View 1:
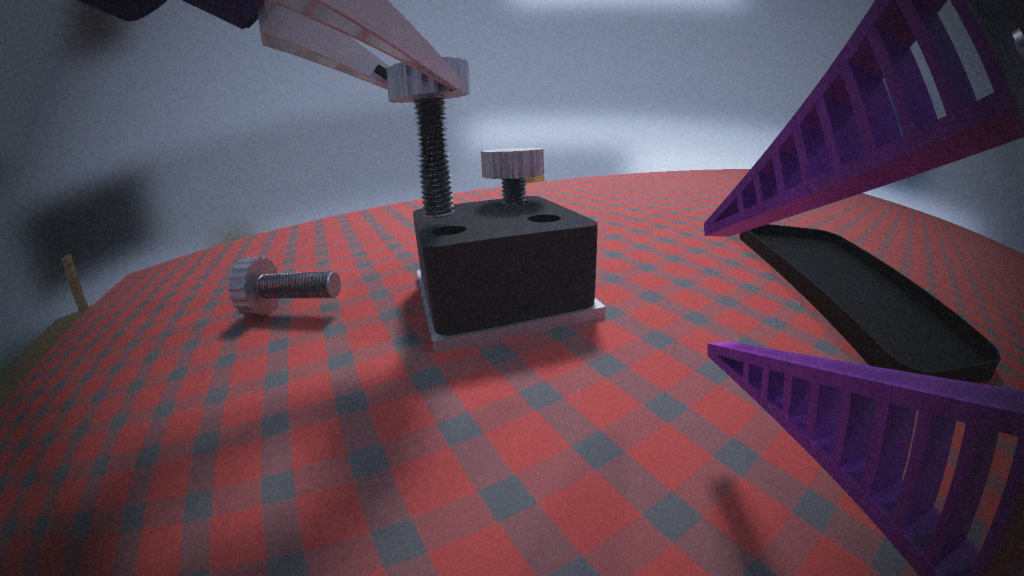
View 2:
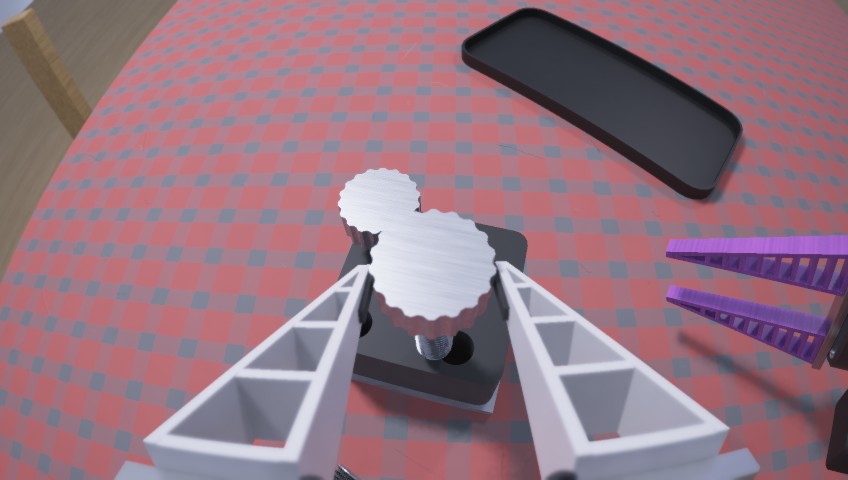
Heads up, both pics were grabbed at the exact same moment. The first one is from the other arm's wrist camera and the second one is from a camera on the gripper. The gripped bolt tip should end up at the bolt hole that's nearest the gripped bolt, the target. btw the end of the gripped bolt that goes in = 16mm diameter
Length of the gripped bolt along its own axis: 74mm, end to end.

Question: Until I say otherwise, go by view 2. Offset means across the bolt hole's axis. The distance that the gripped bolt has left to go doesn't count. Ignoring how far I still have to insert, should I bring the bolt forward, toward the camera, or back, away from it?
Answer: I should bring it back.
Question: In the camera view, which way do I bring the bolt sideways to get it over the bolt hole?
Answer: To the right
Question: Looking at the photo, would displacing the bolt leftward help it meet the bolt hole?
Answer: No
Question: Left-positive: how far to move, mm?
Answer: -9.6 mm
